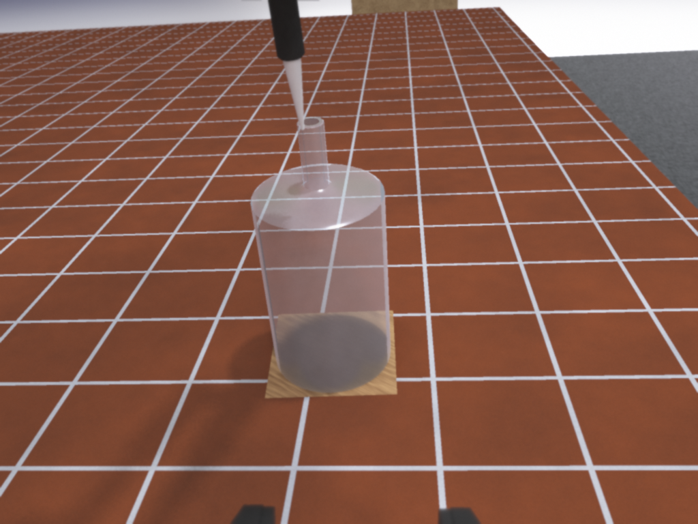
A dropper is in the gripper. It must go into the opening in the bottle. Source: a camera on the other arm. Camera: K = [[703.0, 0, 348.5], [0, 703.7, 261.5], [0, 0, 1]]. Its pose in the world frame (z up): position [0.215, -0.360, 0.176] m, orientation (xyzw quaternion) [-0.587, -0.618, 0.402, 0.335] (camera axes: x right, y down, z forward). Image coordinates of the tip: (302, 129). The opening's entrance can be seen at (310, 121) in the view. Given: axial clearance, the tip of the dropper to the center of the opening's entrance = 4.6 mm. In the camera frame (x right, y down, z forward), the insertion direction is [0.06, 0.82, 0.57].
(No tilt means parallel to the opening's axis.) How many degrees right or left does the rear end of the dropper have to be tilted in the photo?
2.5° right.
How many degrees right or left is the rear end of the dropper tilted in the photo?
2.5° left.
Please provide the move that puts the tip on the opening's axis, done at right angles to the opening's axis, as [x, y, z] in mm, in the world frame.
[-16.3, 0.0, 2.3]
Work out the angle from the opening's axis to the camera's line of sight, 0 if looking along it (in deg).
66.8
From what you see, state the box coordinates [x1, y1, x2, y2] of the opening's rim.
[301, 118, 319, 125]
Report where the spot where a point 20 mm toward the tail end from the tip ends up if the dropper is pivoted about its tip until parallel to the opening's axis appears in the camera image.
(296, 69)
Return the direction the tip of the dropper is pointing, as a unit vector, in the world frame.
[-0.13, 0.04, -0.99]
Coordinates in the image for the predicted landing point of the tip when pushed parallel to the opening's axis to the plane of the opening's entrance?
(304, 142)
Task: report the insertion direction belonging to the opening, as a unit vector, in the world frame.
[-0.14, -0.01, -0.99]
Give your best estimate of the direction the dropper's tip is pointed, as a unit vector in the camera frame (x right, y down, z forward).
[0.11, 0.82, 0.56]
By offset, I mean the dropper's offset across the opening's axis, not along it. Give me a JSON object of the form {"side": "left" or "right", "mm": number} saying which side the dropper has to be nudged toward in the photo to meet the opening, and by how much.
{"side": "right", "mm": 2.8}
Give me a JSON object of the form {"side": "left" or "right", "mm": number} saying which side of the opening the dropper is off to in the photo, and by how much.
{"side": "left", "mm": 2.8}
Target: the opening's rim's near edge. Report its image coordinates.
(310, 125)
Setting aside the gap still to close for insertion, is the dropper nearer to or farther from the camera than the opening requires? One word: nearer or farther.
nearer
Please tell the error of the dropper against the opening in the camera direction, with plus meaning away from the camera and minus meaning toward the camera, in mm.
-16.2 mm
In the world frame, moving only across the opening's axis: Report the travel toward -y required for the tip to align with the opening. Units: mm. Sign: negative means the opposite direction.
0.0
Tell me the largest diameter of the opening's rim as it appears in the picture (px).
18
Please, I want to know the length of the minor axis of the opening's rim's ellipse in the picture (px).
7
